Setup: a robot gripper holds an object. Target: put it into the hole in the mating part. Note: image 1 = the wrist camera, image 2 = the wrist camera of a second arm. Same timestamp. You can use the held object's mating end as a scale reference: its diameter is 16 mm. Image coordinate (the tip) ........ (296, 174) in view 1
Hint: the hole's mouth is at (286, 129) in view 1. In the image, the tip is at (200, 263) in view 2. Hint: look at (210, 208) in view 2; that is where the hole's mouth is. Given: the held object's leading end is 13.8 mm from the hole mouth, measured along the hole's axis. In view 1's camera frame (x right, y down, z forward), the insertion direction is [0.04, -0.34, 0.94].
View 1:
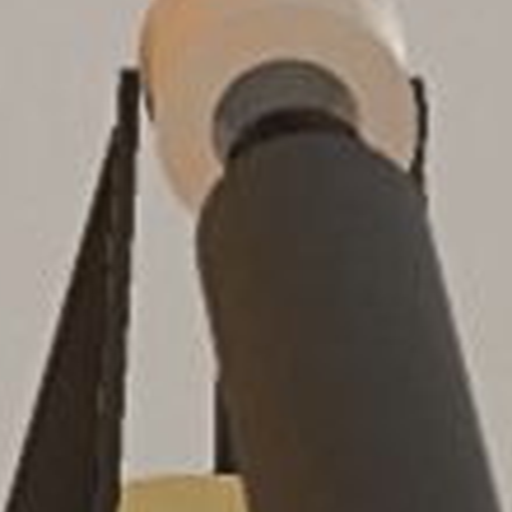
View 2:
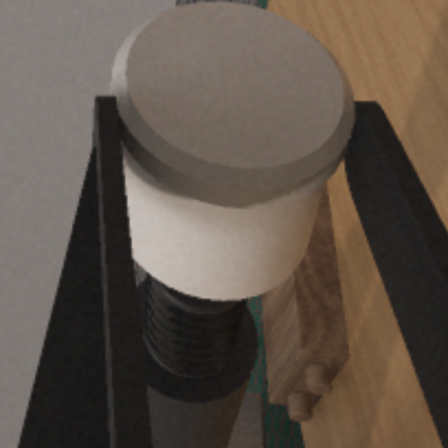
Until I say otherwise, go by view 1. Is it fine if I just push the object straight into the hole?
Yes. It's lined up and straight, so guide it straight in.
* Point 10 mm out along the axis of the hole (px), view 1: (293, 161)
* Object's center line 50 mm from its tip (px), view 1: (343, 381)
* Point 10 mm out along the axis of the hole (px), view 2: (203, 248)
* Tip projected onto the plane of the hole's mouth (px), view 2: (210, 208)
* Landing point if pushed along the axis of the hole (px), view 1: (286, 130)
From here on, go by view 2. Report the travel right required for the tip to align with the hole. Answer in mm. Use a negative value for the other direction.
0.0
